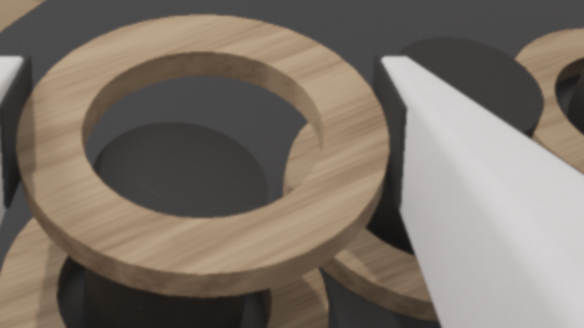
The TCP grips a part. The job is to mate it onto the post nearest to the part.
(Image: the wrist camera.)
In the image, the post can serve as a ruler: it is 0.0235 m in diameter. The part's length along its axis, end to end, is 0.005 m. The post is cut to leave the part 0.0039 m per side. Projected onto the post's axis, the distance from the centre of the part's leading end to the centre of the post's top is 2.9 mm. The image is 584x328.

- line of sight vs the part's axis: 45°
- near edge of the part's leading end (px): (183,297)

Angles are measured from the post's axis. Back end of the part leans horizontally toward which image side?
Left

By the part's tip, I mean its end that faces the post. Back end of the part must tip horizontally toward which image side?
Right
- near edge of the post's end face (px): (169,249)
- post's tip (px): (179,182)

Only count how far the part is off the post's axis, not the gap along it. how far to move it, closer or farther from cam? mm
closer, 3.2 mm
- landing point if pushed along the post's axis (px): (200,168)
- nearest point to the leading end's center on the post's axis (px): (181,167)
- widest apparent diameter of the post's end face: 178 px
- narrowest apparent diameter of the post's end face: 127 px

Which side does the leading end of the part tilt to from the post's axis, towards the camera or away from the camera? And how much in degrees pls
away, 1°
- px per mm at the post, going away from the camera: 5.5
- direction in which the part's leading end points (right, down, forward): [0.00, 0.75, 0.67]
